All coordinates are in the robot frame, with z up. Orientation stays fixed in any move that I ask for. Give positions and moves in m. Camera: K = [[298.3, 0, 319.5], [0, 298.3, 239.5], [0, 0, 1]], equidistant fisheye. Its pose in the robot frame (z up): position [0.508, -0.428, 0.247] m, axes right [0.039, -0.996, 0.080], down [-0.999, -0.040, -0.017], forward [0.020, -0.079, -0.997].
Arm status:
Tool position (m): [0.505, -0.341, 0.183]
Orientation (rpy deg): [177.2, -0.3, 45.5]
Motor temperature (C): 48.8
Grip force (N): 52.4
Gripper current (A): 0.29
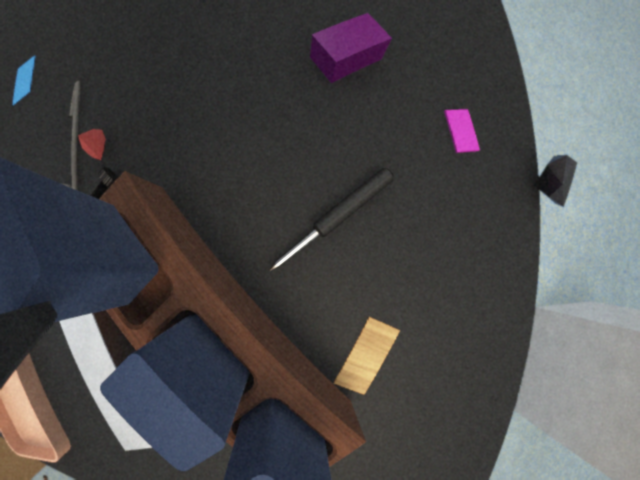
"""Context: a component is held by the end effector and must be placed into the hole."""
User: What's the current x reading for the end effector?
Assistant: 0.505 m

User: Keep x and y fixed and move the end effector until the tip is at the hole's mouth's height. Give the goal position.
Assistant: [0.505, -0.341, 0.174]

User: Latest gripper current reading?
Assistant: 0.29 A

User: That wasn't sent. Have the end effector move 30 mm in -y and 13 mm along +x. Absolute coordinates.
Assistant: [0.518, -0.371, 0.183]
